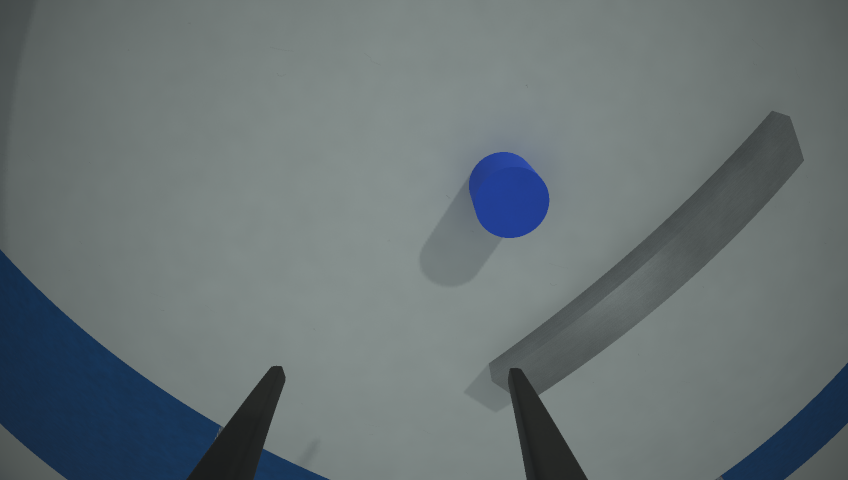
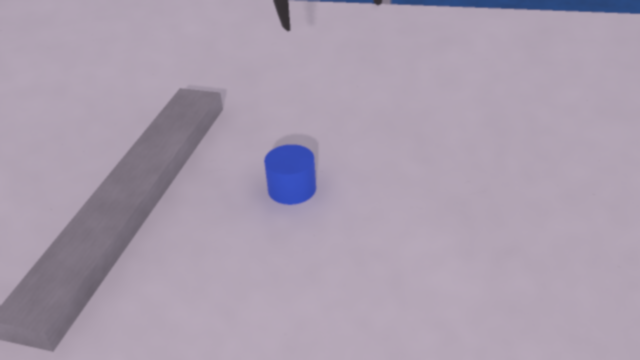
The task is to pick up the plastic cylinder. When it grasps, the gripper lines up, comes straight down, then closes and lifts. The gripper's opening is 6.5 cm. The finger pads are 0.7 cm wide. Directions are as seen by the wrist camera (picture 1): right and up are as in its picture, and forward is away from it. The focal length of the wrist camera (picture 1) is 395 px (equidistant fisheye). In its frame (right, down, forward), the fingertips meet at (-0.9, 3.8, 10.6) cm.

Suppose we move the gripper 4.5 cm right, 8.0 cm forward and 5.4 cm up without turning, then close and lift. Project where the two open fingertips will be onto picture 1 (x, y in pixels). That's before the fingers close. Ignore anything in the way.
(432, 208) and (563, 208)

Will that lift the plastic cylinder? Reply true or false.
true

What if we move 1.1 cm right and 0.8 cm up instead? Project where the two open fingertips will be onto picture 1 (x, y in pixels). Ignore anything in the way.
(318, 347) and (547, 344)

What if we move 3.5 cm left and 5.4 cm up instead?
(179, 191) and (381, 180)

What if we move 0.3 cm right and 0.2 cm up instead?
(292, 365) and (519, 365)
